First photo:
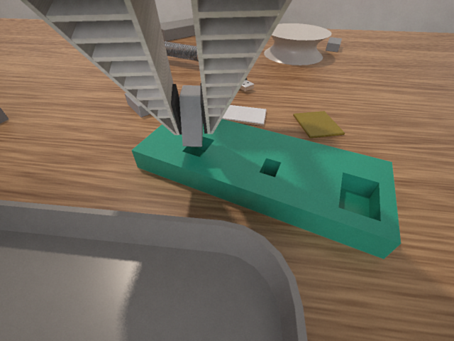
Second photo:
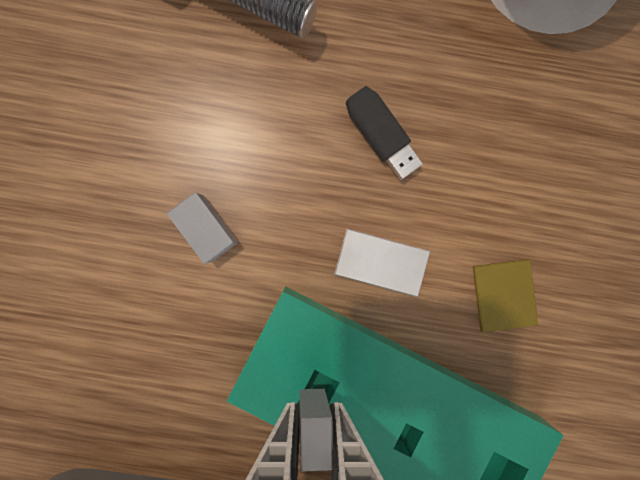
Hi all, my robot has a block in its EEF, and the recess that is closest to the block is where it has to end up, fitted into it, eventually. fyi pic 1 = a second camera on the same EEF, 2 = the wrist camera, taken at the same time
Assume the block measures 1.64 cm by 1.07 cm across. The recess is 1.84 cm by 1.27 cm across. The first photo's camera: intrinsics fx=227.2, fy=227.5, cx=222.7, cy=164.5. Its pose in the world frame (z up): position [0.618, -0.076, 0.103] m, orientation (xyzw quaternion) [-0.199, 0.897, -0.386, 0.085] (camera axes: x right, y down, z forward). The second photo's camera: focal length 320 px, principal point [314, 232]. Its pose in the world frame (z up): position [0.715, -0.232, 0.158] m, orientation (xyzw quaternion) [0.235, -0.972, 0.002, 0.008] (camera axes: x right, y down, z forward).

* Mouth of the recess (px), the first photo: [198, 145]
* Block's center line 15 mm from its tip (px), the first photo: [192, 115]
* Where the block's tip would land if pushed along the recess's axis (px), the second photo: [311, 400]
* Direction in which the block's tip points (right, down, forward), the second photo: [-0.06, 0.13, 0.99]

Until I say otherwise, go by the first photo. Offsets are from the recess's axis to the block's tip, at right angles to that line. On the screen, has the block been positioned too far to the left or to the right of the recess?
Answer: It has been positioned too far to the left.

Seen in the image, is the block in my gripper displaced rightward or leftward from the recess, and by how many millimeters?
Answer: Leftward, 3 mm
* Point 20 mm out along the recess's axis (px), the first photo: [196, 117]
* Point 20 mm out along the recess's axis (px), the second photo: [319, 420]

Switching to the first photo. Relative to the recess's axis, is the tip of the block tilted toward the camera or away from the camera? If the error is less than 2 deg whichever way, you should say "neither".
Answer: Toward

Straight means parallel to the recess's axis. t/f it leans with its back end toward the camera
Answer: false
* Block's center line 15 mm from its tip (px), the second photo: [314, 425]
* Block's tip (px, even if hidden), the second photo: [311, 409]

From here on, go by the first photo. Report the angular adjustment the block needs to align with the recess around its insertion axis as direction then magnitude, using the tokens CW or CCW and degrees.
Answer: CW 27
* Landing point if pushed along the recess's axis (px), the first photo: [194, 148]

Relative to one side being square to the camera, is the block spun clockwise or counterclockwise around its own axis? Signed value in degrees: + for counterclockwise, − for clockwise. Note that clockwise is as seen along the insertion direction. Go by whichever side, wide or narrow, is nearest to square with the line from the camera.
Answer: -5
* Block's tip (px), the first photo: [193, 139]
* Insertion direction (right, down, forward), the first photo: [0.00, 0.73, 0.69]
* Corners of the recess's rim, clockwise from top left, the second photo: [314, 369], [339, 382], [320, 419], [295, 406]

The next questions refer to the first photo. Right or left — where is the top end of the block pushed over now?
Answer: It is pushed over to the right.

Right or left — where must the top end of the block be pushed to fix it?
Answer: It must be pushed to the left.
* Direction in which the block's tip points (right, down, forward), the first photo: [-0.04, 0.81, 0.58]
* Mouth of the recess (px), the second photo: [317, 394]

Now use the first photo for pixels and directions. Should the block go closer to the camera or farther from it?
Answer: Farther

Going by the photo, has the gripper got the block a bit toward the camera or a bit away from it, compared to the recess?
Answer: A bit toward the camera, 3 mm.
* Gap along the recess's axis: 7 mm

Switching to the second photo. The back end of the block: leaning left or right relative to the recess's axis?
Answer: Right

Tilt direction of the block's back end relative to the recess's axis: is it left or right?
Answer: Right
